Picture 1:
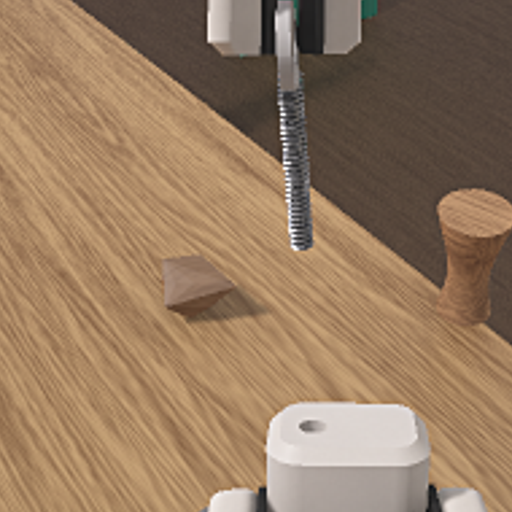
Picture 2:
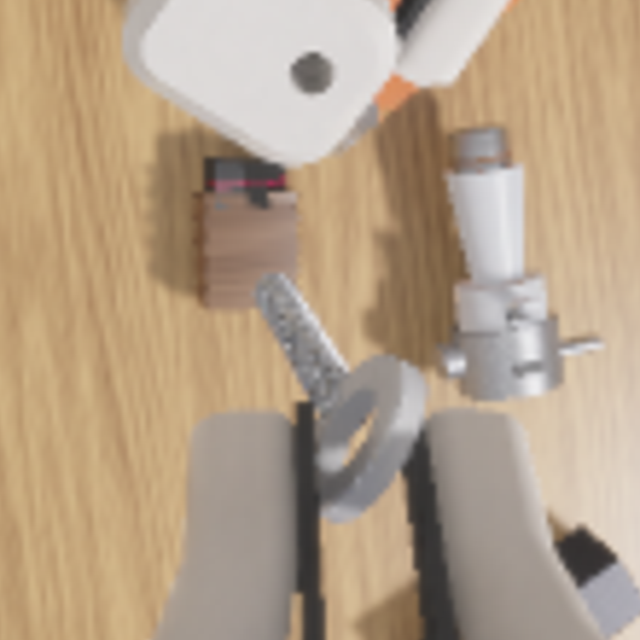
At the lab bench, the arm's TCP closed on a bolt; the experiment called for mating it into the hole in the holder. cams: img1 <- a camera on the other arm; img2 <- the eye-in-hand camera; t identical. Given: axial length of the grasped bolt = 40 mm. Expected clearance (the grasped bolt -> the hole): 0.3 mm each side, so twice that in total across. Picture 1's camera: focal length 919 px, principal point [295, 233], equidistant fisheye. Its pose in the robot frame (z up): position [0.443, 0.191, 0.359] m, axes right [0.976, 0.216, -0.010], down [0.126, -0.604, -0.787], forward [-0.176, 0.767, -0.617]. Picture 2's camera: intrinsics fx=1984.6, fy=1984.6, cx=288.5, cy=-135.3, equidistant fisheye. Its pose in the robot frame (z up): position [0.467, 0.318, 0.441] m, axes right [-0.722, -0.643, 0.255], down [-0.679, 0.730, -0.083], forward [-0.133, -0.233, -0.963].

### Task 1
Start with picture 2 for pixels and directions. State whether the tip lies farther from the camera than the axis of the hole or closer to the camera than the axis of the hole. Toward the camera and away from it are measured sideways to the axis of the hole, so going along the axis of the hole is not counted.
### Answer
Farther

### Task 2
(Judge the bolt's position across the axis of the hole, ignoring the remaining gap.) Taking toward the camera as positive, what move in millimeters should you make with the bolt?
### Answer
10 mm

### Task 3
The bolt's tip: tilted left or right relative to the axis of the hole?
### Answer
Left

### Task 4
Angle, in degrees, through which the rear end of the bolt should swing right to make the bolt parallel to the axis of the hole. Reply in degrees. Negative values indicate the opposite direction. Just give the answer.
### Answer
-10.2

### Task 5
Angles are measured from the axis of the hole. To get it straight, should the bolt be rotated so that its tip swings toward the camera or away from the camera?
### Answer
Toward the camera

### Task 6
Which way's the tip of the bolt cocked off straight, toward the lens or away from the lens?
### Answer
Away

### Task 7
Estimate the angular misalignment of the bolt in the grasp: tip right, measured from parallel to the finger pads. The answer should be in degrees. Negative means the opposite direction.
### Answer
-10.4
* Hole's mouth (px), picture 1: [313, 426]
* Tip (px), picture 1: [301, 246]
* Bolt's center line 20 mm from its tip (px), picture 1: [293, 130]
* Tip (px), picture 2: [274, 291]
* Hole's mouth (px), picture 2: [312, 74]
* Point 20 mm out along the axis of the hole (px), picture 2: [321, 153]
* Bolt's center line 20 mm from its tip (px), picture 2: [320, 371]
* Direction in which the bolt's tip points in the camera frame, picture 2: [-0.20, -0.13, 0.97]
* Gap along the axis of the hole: 0.027 m
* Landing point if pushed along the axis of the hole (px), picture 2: [267, 170]
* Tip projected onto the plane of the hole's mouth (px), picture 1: [301, 397]

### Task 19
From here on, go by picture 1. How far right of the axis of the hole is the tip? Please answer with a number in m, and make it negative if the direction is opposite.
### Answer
-0.002

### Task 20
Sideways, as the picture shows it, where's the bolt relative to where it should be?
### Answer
Too far left
